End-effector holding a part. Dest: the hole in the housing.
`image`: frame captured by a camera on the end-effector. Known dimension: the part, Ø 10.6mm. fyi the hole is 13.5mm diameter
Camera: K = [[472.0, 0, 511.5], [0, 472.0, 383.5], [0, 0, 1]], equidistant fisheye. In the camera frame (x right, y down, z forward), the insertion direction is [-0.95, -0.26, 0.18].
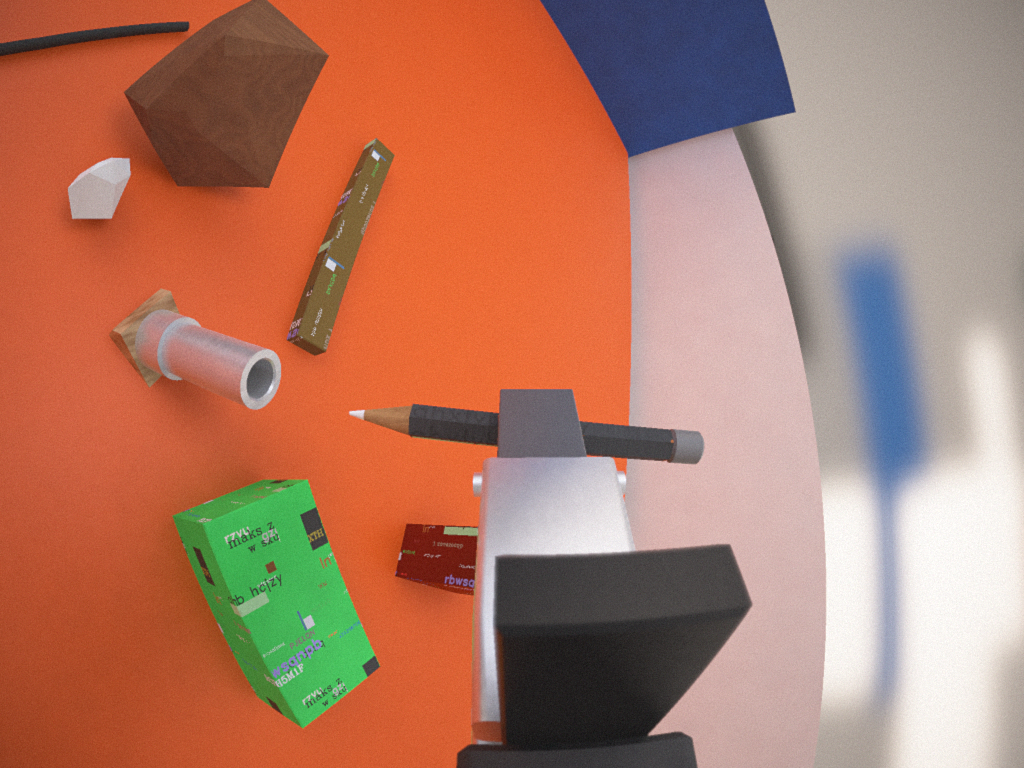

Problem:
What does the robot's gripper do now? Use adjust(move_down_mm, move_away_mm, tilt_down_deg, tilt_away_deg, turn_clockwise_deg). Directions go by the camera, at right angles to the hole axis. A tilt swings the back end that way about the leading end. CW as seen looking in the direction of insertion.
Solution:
adjust(-0.5, -3.0, 11, -10, 0)
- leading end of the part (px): (349, 413)
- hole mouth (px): (261, 379)
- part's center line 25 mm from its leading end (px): (430, 422)
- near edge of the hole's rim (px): (249, 375)
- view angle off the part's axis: 72.4°
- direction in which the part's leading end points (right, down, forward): [-0.99, -0.10, -0.03]
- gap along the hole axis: 3.47 cm
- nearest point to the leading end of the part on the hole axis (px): (345, 410)
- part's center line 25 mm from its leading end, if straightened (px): (423, 438)
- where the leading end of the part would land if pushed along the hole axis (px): (266, 383)
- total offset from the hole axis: 0.31 cm
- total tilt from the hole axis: 15.2°
